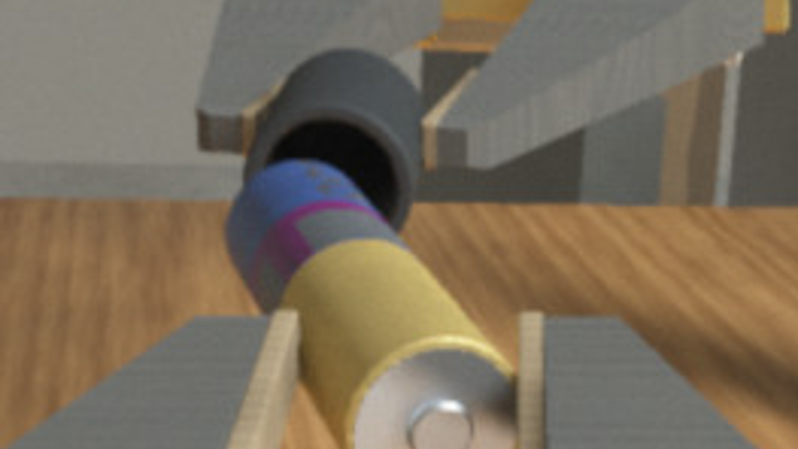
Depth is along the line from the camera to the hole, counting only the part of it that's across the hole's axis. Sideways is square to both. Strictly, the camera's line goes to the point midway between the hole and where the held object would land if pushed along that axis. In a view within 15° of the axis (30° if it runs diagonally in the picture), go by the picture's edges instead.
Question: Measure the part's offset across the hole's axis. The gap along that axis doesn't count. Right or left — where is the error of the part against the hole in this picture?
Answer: Left
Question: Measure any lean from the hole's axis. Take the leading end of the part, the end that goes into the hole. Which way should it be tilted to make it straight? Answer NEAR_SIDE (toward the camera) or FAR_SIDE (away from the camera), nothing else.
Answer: NEAR_SIDE
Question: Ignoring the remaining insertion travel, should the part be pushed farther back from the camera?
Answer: Yes.
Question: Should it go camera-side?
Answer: No.
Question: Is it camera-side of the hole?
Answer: Yes.
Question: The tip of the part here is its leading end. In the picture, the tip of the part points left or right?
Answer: left
